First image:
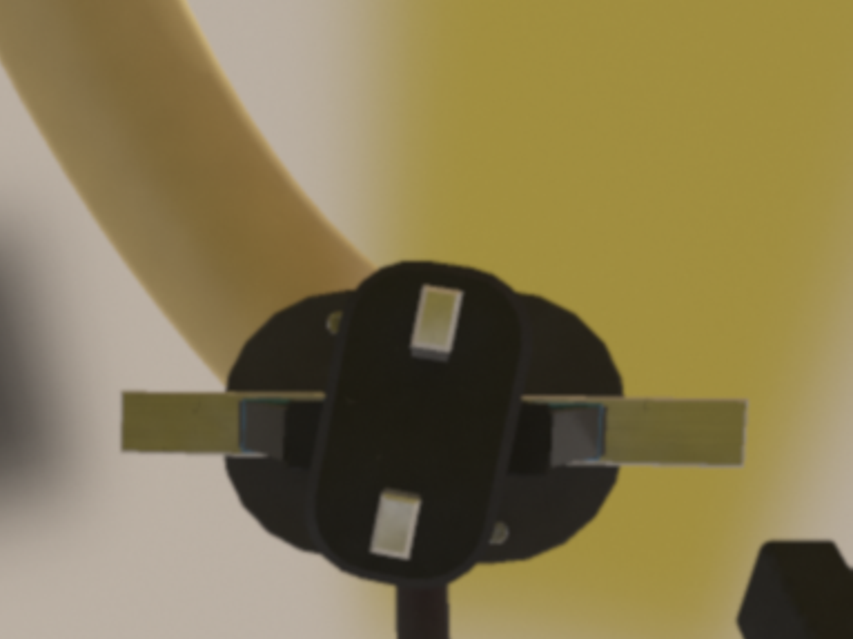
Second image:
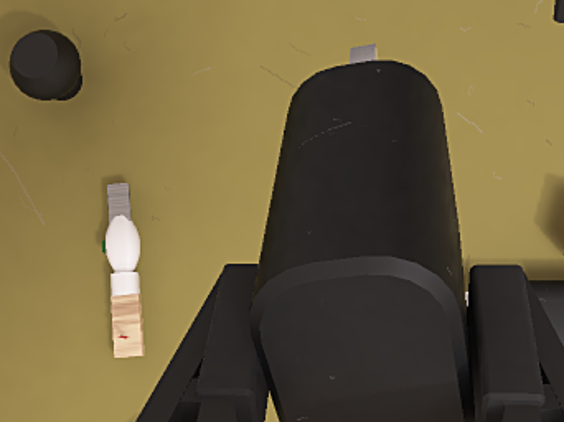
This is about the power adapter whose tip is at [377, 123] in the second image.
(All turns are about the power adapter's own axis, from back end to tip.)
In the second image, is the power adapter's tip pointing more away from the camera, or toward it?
Away
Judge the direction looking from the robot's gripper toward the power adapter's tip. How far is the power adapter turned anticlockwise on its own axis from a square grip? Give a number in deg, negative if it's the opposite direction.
9
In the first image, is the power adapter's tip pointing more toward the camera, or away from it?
Toward
